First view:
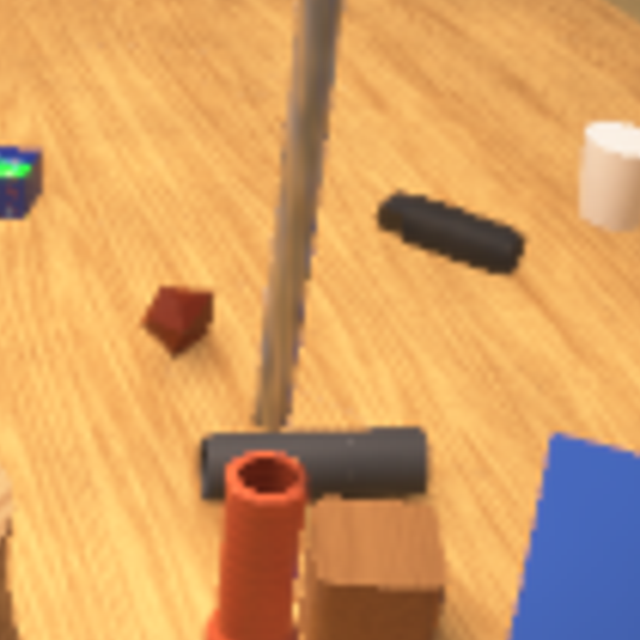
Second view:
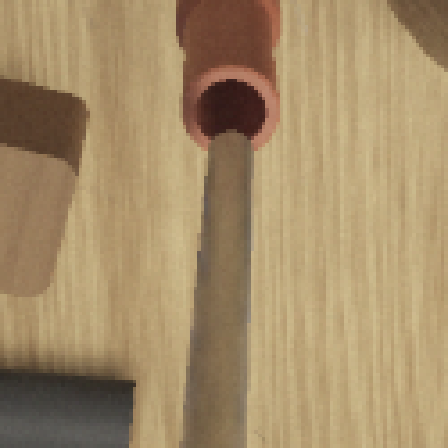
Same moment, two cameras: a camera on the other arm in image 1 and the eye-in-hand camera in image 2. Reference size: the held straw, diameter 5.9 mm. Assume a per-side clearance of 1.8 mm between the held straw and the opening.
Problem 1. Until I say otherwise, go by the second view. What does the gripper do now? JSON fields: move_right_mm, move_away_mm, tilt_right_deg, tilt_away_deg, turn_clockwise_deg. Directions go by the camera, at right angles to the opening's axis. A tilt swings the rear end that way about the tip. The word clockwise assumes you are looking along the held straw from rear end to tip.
{"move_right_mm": 0.1, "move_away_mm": -1.4, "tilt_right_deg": 2, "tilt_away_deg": 0, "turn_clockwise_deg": 0}
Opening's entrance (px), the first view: (267, 475)
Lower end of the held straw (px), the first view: (270, 420)
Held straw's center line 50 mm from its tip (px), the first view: (308, 115)
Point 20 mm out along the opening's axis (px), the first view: (277, 368)
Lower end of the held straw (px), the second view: (230, 152)
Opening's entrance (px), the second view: (230, 112)
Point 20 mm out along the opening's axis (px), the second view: (232, 178)
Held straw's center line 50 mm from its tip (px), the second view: (217, 370)
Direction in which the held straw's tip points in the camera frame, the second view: [0.03, -0.32, 0.95]
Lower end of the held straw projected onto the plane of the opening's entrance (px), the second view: (230, 122)
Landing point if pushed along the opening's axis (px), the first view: (265, 469)
